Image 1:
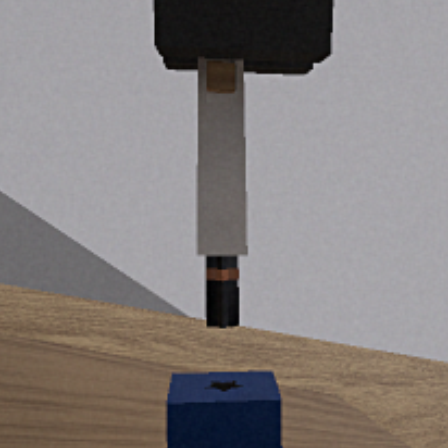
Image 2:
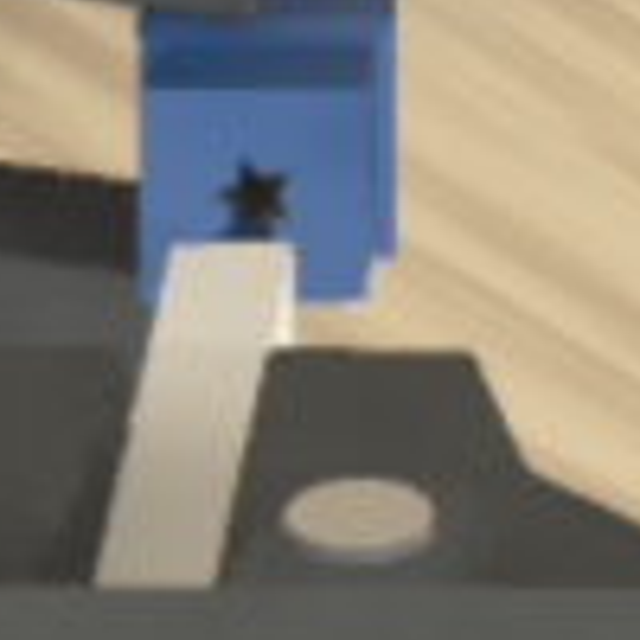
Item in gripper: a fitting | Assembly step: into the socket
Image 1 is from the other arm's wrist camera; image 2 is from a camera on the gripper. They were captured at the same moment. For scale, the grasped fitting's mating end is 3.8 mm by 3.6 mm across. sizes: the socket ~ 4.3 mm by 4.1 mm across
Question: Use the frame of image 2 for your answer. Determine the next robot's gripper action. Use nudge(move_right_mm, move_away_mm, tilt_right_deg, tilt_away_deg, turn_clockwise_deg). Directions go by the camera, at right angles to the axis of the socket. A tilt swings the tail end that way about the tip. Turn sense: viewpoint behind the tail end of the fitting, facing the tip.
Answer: nudge(0.1, 0.1, 0, 0, 0)
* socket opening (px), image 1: (223, 385)
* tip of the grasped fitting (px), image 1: (222, 325)
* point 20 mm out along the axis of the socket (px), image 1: (222, 218)
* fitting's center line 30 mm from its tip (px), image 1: (220, 63)
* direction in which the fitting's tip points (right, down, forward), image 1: [-0.02, 0.99, 0.14]
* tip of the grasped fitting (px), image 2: (245, 239)
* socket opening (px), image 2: (255, 196)
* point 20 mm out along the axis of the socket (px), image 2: (226, 332)
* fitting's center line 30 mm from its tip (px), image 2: (193, 493)
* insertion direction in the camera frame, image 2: [-0.04, -0.16, 0.99]
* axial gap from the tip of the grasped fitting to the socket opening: 7 mm
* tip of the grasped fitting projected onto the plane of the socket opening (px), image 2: (254, 194)
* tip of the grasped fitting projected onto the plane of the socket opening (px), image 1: (222, 385)
